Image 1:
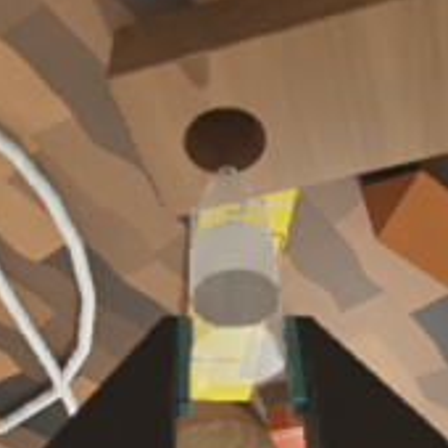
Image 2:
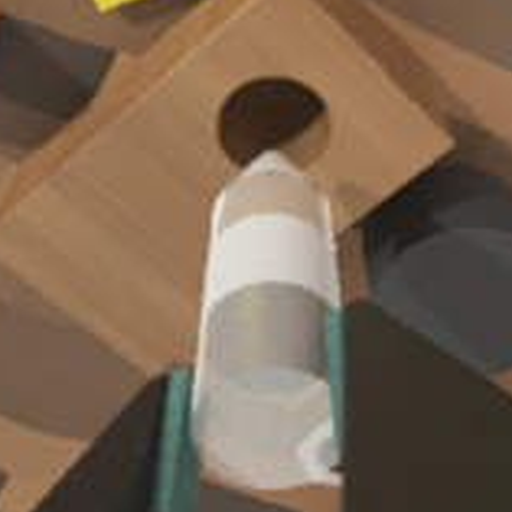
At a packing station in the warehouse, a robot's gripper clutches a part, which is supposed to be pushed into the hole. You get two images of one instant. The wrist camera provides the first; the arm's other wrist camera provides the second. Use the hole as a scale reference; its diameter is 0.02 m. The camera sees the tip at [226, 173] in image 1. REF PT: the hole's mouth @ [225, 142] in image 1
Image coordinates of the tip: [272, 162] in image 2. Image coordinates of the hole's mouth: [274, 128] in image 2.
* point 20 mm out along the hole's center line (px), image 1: [228, 196]
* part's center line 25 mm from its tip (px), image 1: [232, 251]
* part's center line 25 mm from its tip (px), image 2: [272, 267]
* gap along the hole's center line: 11.4 mm
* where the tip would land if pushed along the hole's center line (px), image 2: [272, 126]
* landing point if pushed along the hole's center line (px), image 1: [225, 143]
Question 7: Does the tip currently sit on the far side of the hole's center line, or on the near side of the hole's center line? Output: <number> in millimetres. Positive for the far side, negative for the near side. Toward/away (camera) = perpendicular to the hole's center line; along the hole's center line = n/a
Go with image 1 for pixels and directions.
0.4
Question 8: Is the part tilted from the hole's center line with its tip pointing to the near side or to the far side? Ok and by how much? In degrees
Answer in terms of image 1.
0°
